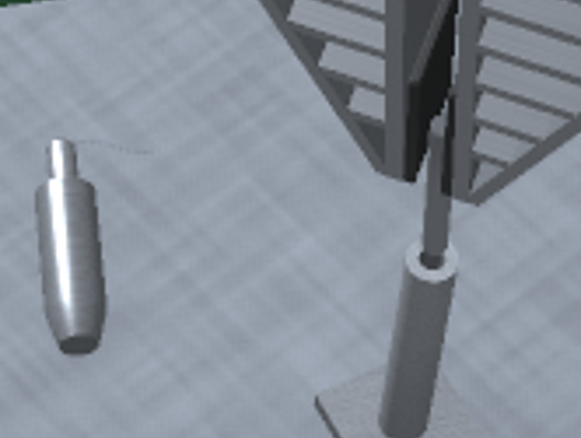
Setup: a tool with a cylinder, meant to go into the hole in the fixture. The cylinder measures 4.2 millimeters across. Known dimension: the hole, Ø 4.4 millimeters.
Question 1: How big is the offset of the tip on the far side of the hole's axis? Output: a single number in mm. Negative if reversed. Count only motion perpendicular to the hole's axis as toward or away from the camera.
0.0
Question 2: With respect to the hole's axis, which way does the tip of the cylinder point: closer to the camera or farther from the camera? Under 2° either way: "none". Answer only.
farther
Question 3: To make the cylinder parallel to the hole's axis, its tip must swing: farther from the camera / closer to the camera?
closer
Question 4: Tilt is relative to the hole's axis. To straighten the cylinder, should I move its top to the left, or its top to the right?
Top to the right
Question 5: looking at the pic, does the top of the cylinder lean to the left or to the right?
left
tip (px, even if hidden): [434, 245]
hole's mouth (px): [432, 258]
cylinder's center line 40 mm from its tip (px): [442, 146]
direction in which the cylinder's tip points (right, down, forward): [0.07, 0.42, 0.90]
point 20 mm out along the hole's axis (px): [444, 191]
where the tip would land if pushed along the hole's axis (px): [432, 258]
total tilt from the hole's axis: 11°
